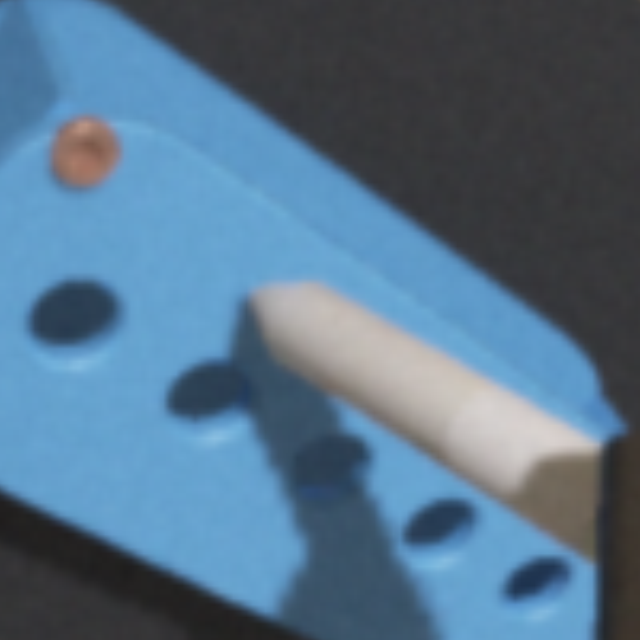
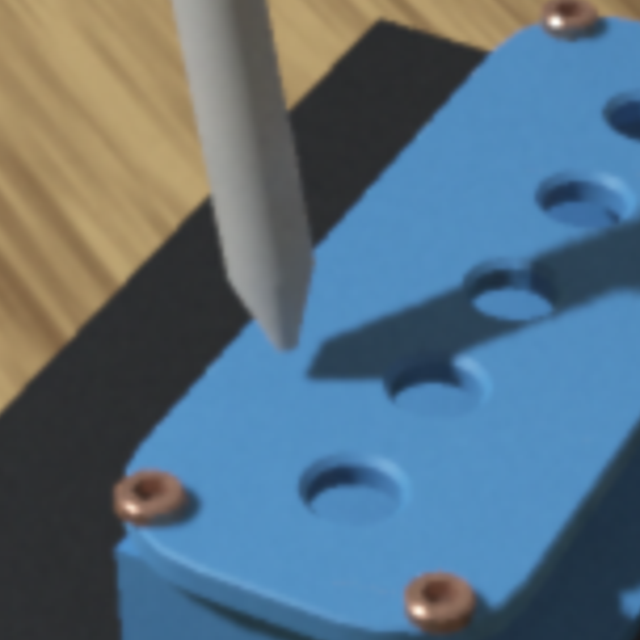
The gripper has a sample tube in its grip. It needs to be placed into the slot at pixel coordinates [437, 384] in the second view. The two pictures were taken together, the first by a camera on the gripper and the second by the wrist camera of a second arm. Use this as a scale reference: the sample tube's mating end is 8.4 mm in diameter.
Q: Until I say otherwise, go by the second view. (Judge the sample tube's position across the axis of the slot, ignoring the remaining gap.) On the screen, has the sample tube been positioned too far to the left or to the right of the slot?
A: It has been positioned too far to the left.

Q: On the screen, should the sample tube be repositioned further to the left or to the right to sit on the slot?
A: It should be repositioned further to the right.

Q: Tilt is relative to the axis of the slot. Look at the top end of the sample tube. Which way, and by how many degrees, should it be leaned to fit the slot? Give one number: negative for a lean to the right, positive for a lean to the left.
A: -12°

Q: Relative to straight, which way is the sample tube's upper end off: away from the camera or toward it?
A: Its upper end is off away from the camera.
